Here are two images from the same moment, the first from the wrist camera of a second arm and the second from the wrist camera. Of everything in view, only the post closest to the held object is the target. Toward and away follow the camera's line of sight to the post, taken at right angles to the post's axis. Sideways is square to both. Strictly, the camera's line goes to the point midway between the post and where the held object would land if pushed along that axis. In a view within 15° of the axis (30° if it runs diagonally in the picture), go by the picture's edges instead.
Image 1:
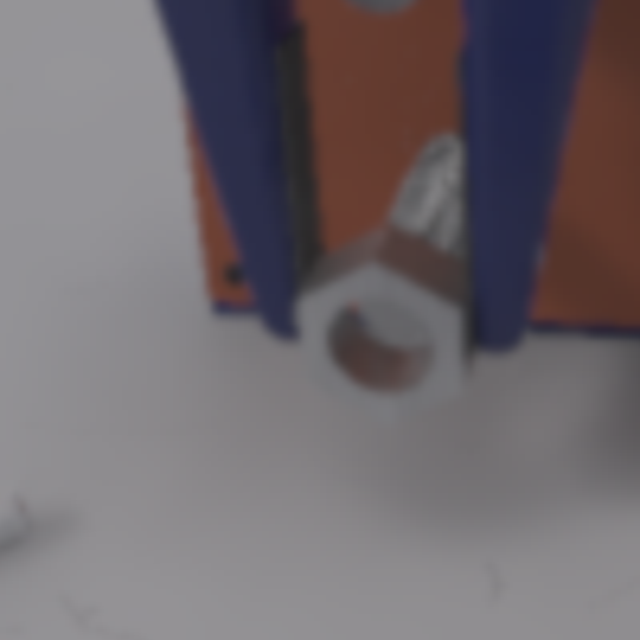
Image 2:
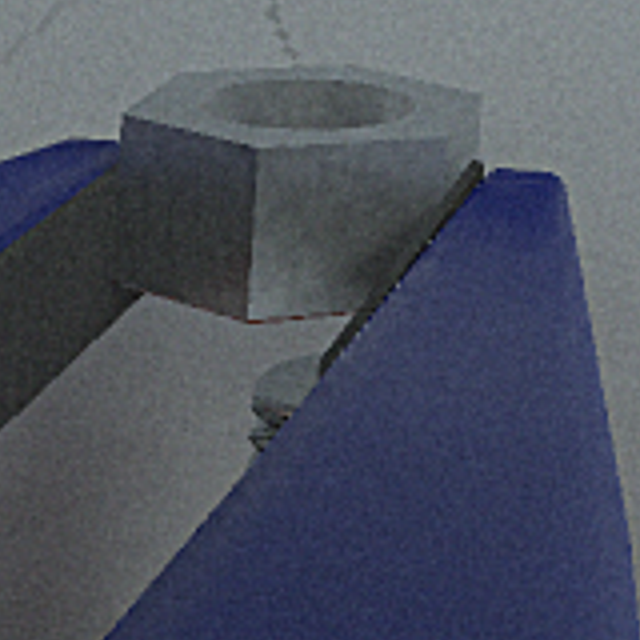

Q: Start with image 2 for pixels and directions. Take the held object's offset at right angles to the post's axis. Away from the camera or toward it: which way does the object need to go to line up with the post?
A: away

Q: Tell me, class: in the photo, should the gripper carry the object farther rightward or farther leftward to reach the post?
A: It should carry it farther rightward.

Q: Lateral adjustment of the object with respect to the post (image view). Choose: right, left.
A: Right

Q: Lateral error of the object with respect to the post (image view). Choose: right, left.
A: Left
